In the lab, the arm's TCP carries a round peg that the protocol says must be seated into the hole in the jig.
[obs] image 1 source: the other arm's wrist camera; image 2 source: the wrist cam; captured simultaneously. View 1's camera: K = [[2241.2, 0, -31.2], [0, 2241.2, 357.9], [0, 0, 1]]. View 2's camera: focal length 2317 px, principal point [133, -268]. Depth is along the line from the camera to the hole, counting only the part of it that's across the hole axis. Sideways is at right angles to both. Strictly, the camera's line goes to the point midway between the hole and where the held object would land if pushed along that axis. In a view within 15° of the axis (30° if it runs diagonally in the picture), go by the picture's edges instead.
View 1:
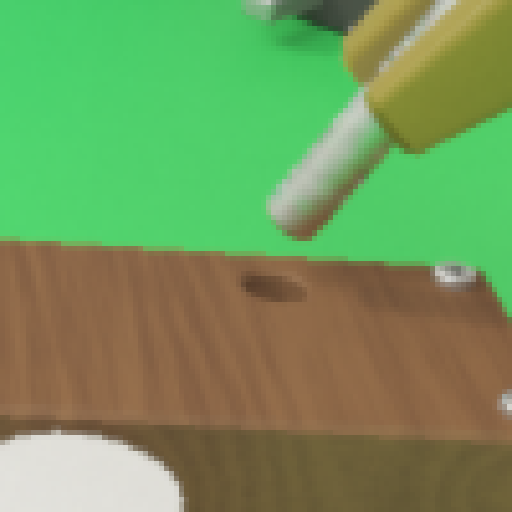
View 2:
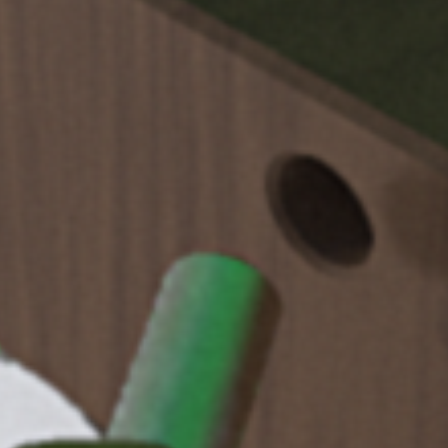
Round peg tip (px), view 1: [285, 224]
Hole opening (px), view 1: [275, 285]
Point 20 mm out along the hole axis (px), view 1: [302, 132]
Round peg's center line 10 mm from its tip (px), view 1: [337, 164]
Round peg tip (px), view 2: [229, 281]
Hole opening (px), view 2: [319, 215]
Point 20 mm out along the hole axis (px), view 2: [88, 387]
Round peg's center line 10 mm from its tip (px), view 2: [182, 418]
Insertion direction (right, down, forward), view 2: [0.70, -0.36, 0.61]
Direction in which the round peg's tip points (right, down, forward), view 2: [0.30, -0.60, 0.74]
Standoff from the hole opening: 8 mm
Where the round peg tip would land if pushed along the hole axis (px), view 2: [318, 215]
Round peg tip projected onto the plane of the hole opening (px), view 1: [275, 285]

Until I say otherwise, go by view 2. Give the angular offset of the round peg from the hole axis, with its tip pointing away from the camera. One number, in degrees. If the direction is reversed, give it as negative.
+9.2

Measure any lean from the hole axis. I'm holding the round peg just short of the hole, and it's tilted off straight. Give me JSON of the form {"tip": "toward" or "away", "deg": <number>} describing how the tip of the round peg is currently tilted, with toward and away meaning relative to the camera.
{"tip": "away", "deg": 9.2}

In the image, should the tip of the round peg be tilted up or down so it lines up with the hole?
down

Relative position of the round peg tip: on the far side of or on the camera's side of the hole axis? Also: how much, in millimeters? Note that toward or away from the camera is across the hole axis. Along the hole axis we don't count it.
0 mm

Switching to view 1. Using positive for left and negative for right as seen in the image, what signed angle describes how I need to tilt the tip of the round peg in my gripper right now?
-28.2°

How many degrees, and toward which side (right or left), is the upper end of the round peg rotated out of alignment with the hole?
28.2° to the right
